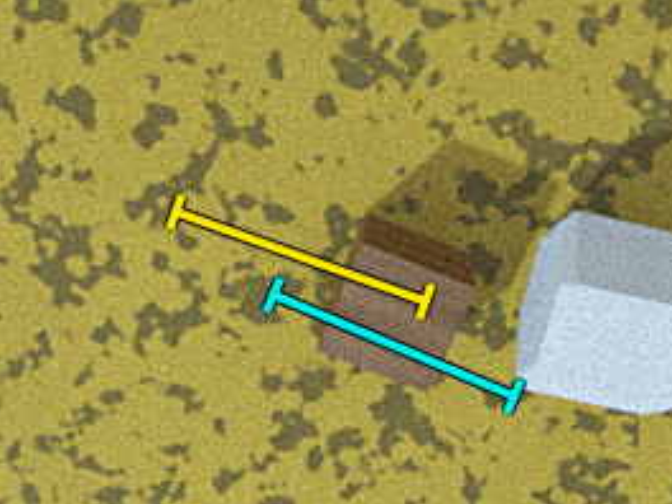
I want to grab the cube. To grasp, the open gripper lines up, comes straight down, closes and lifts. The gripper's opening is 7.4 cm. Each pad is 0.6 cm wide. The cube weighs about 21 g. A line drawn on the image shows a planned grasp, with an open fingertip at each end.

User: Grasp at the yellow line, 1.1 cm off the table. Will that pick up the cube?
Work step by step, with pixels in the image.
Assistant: Open fingertips: (175, 211) and (425, 301)
Way in: a finger hits the cube at (431, 318).
Answer: No
